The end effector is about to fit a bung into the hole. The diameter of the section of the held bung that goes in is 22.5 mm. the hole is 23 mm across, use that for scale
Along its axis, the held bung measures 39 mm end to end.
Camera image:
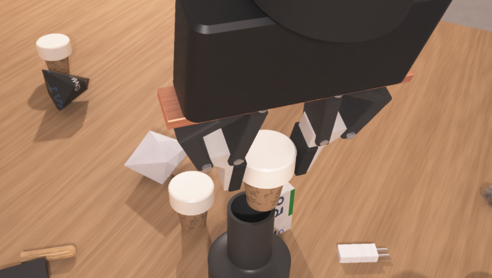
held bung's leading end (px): x=262, y=199
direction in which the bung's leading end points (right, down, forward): [-0.03, 0.74, 0.67]
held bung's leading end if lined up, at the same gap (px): x=251, y=203
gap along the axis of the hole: 3.6 mm
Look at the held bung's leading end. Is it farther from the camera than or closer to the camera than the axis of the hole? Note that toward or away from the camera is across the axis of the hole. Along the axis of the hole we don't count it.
farther
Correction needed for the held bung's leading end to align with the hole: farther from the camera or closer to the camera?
closer
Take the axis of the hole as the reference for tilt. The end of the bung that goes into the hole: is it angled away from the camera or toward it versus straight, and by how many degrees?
Away from the camera, 3°
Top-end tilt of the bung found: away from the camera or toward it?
The top end is tilted 3° toward the camera.
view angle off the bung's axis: 41°
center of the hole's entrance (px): x=251, y=207
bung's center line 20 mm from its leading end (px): x=264, y=174
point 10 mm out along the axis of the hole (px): x=251, y=194
